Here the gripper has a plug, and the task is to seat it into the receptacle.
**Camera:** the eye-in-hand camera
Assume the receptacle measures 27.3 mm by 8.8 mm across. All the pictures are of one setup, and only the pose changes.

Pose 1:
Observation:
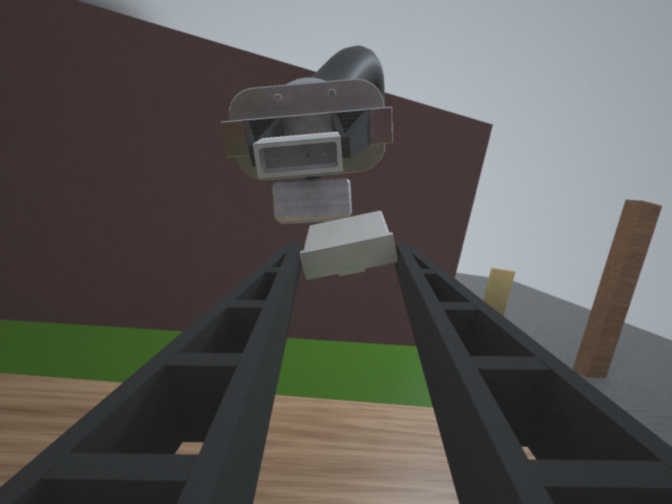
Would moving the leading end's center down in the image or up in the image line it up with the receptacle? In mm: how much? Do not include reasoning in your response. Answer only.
up, 25.0 mm
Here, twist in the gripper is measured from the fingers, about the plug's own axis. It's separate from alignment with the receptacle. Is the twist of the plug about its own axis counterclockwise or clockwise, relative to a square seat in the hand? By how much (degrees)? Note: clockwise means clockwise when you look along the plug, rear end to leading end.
counterclockwise, 13 degrees
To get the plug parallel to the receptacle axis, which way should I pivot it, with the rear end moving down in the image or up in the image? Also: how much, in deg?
0 degrees
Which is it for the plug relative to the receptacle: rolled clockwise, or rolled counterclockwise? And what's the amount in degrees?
counterclockwise, 8 degrees
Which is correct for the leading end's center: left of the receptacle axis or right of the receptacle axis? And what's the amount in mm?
right, 17.1 mm
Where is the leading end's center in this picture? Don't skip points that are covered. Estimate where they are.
(347, 228)
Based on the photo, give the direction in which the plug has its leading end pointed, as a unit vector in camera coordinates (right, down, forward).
[0.01, -0.38, 0.92]
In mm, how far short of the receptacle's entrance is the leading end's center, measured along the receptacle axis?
Can't tell exactly from nearly end-on: roughly 1 to 16 mm. A side view would help.

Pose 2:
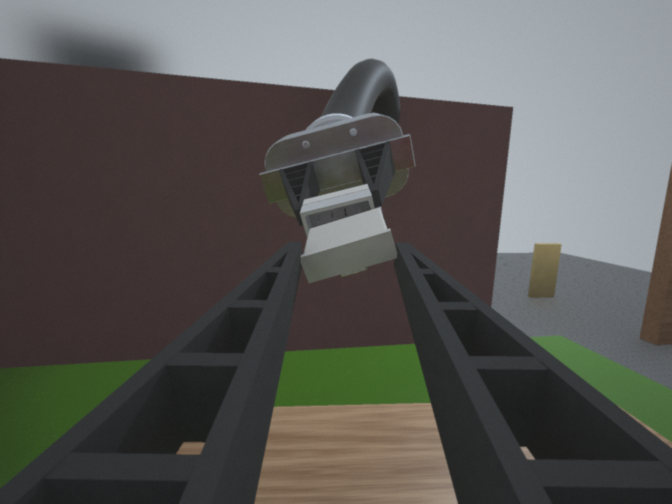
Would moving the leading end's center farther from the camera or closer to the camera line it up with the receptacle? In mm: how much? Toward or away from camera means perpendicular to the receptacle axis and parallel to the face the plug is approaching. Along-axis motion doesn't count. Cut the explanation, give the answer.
farther, 1.3 mm
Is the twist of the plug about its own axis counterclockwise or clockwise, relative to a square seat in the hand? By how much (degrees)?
counterclockwise, 18 degrees
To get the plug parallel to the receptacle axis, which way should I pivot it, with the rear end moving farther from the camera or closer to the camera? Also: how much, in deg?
0 degrees
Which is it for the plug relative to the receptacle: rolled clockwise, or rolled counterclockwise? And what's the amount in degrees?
counterclockwise, 4 degrees
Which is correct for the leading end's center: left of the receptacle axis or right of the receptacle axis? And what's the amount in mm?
right, 2.9 mm
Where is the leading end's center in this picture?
(347, 228)
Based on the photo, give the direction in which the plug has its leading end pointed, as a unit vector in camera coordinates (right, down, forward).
[0.01, -0.38, 0.92]
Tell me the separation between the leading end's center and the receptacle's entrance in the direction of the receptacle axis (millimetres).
18.4 mm

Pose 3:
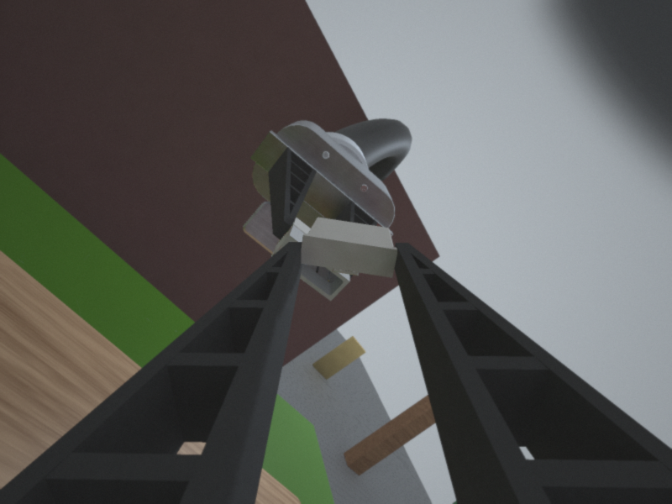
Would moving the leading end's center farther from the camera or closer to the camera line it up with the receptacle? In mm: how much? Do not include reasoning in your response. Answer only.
farther, 17.5 mm
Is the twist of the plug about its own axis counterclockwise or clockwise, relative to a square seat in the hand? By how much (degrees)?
clockwise, 8 degrees
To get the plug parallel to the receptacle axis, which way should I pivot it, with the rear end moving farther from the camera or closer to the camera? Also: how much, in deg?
farther, 4 degrees
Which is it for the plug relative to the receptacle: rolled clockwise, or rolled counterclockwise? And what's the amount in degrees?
counterclockwise, 33 degrees
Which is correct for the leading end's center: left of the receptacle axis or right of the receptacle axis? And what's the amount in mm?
right, 14.4 mm
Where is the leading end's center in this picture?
(351, 233)
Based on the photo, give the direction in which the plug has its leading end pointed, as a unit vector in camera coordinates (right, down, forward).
[0.08, -0.31, 0.95]
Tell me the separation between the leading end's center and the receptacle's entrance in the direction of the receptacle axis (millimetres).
3.3 mm

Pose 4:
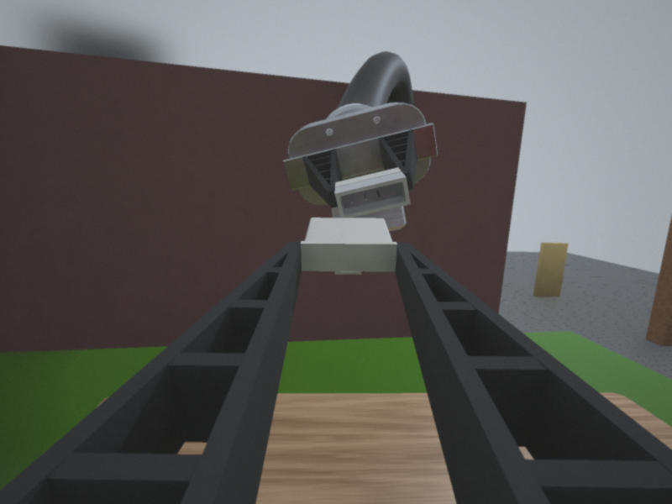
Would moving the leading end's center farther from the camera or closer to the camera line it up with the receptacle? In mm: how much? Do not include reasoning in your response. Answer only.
closer, 2.6 mm
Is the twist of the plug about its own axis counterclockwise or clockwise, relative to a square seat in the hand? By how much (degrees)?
0 degrees
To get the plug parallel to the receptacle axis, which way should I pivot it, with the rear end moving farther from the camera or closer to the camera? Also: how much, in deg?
0 degrees
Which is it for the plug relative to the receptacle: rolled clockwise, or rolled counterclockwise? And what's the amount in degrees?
clockwise, 14 degrees
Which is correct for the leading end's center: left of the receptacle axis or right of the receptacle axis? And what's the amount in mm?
left, 12.0 mm
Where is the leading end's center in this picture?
(347, 228)
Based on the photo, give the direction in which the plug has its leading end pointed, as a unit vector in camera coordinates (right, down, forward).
[0.01, -0.38, 0.92]
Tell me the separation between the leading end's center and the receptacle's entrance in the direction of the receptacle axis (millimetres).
24.7 mm

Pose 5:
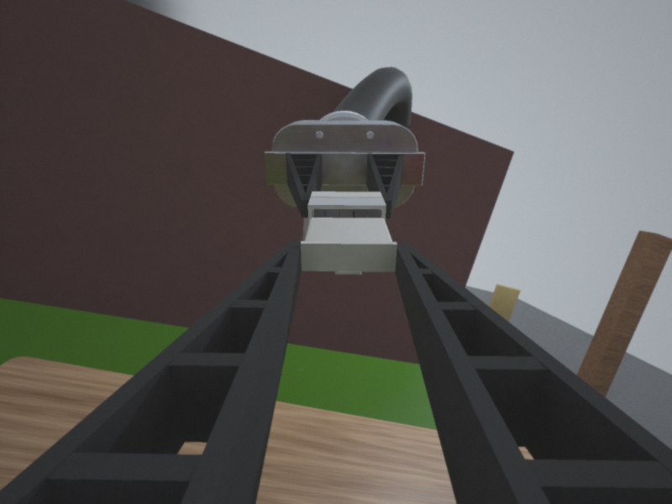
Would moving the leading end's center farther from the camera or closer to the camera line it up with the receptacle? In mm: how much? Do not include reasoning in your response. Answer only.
0.0 mm
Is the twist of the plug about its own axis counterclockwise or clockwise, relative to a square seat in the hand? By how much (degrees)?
0 degrees
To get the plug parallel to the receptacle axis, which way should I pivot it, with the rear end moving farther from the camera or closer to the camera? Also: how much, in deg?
0 degrees
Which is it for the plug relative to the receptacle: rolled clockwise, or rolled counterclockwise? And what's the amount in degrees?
0 degrees
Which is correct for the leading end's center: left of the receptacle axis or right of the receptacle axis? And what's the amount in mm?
0.0 mm
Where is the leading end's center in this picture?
(347, 228)
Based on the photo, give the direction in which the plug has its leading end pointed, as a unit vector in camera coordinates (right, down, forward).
[0.01, -0.38, 0.92]
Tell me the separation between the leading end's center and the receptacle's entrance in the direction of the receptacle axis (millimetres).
10.7 mm

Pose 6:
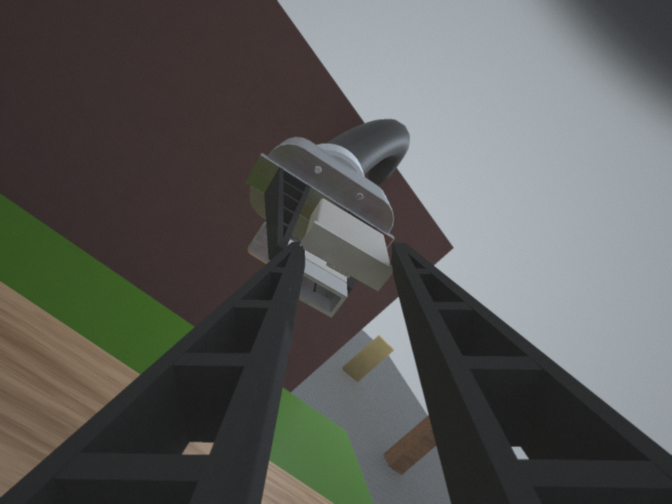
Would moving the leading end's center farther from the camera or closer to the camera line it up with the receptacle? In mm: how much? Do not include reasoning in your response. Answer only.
farther, 29.8 mm
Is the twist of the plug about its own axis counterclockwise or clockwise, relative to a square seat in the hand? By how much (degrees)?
clockwise, 32 degrees
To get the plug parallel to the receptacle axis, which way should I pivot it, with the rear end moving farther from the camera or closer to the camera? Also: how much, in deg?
closer, 3 degrees
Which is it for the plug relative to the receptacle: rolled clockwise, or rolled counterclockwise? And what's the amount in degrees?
counterclockwise, 1 degree
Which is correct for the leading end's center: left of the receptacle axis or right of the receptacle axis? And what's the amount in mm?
right, 13.0 mm
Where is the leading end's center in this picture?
(347, 225)
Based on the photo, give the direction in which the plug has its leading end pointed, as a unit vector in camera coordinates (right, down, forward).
[0.03, -0.43, 0.90]
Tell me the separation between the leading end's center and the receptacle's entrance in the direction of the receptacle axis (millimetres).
3.4 mm

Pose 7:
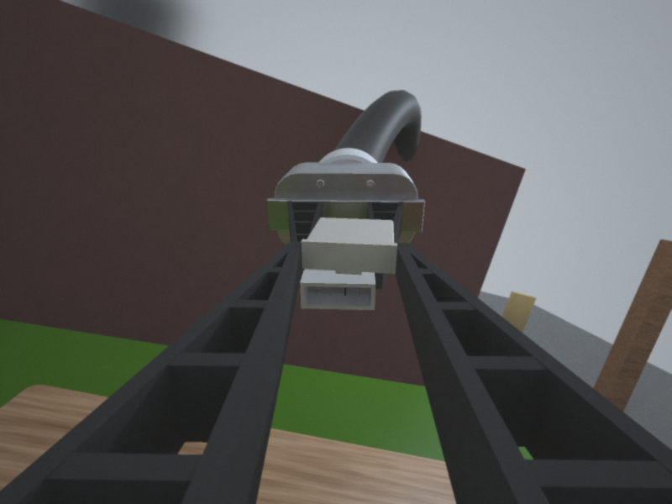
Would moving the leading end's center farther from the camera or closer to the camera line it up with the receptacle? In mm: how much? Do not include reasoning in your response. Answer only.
farther, 30.2 mm
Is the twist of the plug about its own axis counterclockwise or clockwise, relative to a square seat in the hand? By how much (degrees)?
0 degrees
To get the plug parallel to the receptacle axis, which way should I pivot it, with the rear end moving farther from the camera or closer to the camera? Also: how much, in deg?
0 degrees
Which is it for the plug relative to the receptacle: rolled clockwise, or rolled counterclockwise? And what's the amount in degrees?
0 degrees
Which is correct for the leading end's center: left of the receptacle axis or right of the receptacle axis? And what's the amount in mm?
right, 5.5 mm
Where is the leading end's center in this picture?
(355, 229)
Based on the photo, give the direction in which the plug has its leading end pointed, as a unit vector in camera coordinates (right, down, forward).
[0.13, -0.37, 0.92]
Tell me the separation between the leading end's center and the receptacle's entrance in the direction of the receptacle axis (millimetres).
3.1 mm

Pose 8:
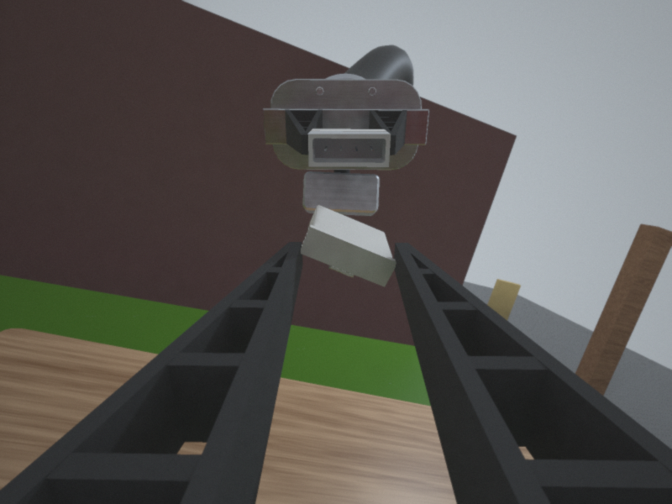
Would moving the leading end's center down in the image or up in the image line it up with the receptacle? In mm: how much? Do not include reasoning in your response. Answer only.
up, 26.2 mm
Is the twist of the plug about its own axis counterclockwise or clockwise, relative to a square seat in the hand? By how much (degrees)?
clockwise, 23 degrees
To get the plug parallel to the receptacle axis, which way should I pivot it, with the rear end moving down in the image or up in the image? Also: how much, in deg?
0 degrees
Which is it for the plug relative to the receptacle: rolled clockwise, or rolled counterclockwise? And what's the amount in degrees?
clockwise, 23 degrees
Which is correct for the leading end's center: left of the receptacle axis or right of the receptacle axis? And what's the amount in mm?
left, 0.6 mm
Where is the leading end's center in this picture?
(347, 228)
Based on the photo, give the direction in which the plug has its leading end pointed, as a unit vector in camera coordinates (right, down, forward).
[0.01, -0.38, 0.92]
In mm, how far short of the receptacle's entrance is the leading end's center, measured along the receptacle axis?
Can't tell exactly from nearly end-on: roughly 11 to 26 mm. A side view would help.
